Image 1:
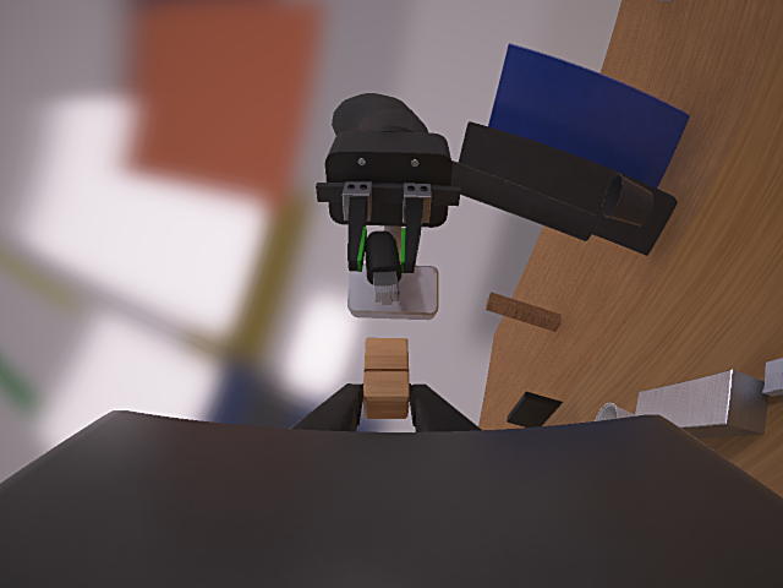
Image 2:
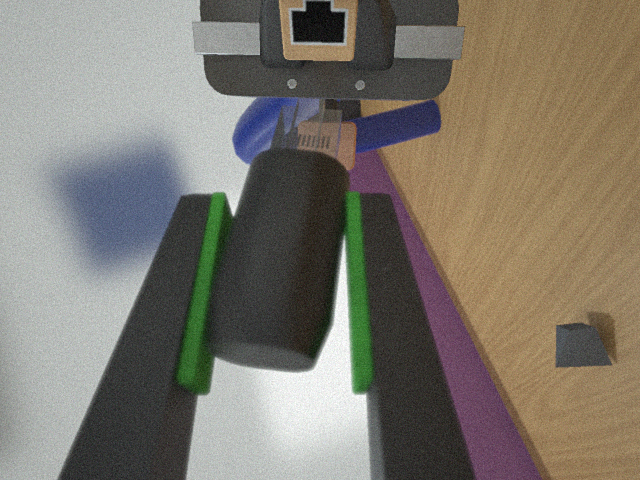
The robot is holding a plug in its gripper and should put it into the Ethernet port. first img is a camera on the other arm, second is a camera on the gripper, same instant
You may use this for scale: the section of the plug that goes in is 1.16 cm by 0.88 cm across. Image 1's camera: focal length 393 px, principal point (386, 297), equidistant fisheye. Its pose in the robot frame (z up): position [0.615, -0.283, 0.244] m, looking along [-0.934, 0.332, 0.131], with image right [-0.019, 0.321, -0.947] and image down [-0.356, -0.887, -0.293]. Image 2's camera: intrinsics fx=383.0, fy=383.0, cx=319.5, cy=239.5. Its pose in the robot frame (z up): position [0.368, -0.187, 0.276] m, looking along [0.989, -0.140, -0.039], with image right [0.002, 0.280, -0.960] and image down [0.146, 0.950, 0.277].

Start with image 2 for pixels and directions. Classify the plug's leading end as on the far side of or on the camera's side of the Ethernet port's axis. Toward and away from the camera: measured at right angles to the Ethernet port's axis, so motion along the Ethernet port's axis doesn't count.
Far side
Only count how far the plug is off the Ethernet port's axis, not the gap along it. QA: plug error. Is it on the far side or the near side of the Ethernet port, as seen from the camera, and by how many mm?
Far side, 3.1 mm
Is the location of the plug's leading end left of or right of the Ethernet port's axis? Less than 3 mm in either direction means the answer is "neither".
neither
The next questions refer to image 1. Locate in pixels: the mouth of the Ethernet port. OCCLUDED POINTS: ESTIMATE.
(386, 349)
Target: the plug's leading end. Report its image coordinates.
(387, 297)
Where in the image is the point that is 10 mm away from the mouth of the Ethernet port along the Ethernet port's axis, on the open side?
(386, 332)
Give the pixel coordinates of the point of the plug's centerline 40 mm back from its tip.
(380, 246)
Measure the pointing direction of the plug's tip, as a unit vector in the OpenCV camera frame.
[0.08, 0.69, -0.72]
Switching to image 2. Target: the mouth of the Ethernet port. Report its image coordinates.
(318, 27)
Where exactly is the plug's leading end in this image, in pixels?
(312, 120)
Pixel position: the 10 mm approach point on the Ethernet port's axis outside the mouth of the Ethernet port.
(316, 51)
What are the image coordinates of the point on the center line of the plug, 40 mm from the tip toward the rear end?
(272, 305)
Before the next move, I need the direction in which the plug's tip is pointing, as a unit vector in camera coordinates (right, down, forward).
[0.13, -0.83, 0.55]
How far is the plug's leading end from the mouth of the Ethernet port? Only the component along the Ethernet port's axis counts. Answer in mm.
29.2 mm
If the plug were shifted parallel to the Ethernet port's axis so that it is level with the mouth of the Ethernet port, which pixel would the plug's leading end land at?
(318, 40)
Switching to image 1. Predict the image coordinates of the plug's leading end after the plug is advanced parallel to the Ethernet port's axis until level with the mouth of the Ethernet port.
(386, 345)
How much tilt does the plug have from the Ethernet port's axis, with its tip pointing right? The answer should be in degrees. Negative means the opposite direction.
+5
